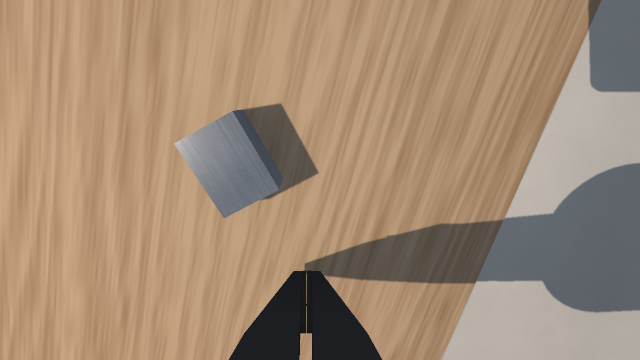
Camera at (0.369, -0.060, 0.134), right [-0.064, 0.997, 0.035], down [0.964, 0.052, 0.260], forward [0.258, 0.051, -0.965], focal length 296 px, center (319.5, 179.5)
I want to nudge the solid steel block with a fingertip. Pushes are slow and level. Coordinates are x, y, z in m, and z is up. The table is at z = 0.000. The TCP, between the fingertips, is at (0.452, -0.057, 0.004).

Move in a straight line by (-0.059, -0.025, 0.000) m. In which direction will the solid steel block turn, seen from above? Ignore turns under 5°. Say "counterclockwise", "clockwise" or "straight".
counterclockwise

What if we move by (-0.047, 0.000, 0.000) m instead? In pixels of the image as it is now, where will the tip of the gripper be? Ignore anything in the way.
(312, 183)

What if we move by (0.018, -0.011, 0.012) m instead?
(281, 322)
